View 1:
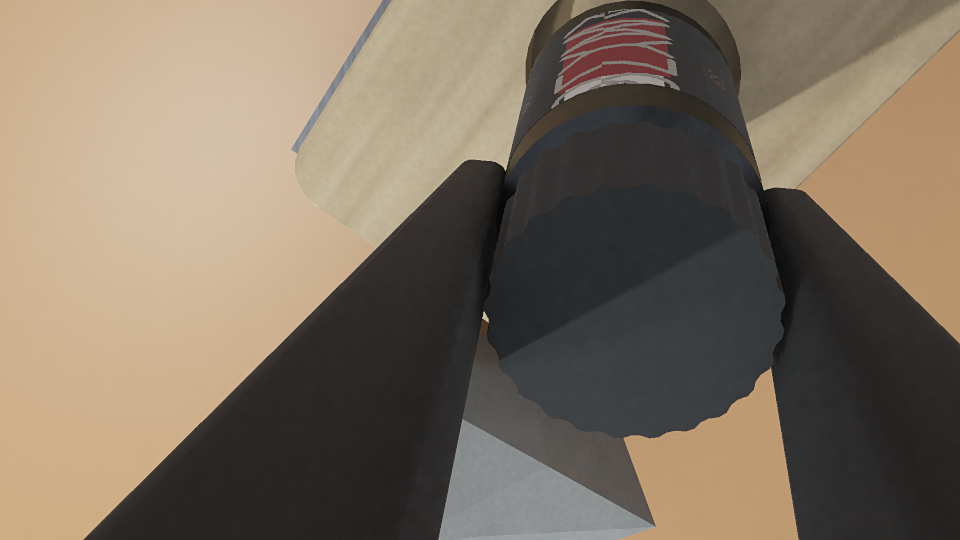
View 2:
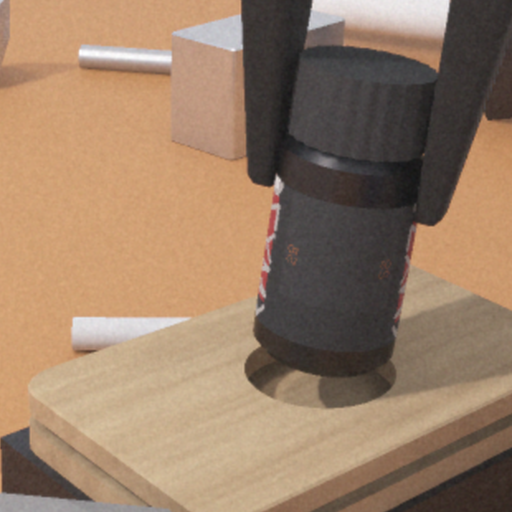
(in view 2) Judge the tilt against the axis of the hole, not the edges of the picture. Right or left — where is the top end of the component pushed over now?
It is pushed over to the right.
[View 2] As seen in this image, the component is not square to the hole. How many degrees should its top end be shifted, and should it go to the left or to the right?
6 degrees, to the left
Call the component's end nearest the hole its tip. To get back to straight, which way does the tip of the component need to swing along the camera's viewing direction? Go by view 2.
Away from the camera
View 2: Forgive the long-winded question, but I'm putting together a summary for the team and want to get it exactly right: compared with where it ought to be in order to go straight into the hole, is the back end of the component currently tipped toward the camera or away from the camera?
Away
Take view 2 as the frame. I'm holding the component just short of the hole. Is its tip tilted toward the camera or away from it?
Toward the camera.
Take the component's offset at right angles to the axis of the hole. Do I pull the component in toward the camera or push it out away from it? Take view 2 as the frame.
Push it out away from the camera, 1 mm.
